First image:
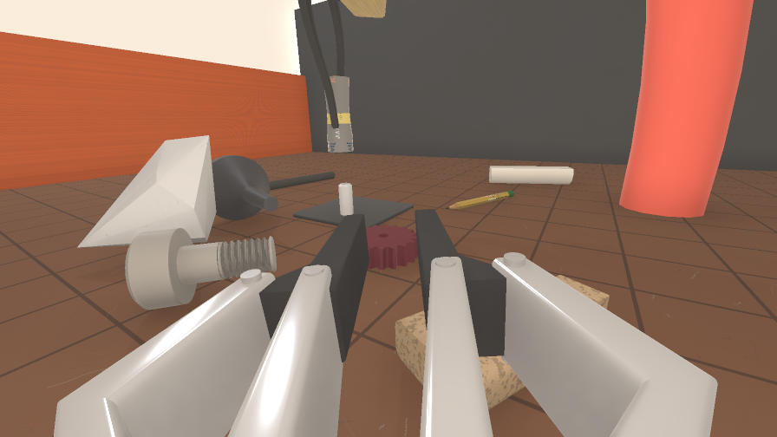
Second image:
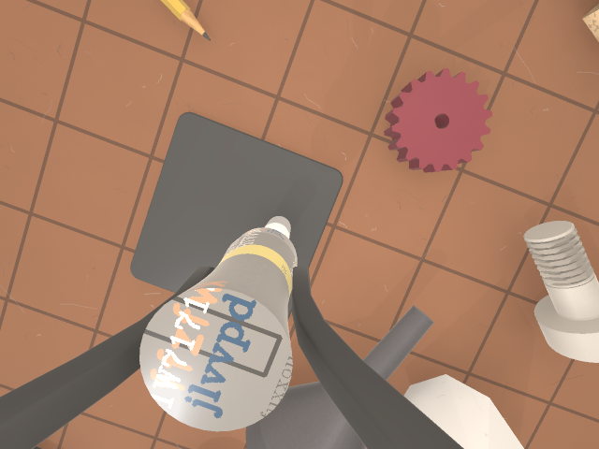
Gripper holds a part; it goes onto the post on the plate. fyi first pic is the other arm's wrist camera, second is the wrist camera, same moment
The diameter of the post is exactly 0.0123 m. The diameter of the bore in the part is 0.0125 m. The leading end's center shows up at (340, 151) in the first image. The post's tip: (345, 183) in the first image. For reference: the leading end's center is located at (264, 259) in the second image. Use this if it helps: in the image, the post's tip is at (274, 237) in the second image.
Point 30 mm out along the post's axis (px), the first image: (342, 149)
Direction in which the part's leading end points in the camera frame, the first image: [0.02, 0.96, 0.29]
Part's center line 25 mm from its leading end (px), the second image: (252, 284)
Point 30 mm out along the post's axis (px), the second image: (268, 253)
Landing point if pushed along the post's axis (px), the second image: (271, 243)
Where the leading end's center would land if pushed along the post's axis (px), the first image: (343, 183)
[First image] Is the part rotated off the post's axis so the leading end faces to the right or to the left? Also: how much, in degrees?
0.0°
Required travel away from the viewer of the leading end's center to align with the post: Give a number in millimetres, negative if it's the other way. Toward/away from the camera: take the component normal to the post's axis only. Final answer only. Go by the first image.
-2.2
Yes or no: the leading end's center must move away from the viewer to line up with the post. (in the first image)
No
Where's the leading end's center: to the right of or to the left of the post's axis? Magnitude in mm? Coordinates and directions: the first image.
Left, 1.8 mm
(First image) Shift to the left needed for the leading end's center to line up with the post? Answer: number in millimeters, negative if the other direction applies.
-1.8
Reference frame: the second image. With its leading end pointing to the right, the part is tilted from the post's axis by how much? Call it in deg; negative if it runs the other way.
+0.6
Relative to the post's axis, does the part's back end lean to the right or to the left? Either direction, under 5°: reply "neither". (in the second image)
neither
